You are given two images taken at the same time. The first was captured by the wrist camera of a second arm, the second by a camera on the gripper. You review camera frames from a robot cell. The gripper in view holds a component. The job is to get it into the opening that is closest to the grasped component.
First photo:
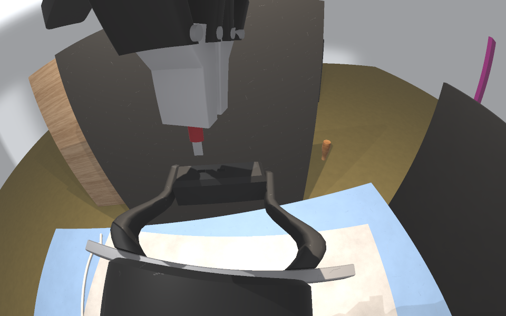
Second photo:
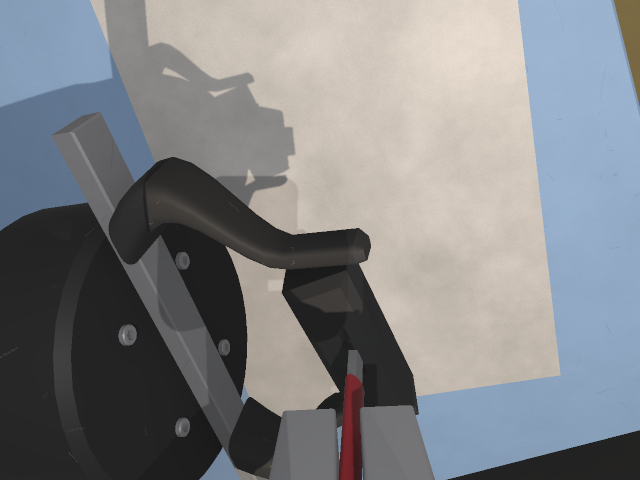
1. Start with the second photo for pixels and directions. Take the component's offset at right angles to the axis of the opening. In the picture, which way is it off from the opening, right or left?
right
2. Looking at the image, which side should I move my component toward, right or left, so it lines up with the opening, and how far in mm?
Left, 2.8 mm
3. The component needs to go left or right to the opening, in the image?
Left
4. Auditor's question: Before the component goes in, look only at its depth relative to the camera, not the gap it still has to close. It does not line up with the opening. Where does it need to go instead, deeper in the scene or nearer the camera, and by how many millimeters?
Deeper in the scene, 1.5 mm
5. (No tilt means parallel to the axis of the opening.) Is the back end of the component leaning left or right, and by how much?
Left, 3°
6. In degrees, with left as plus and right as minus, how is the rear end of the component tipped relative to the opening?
+3°
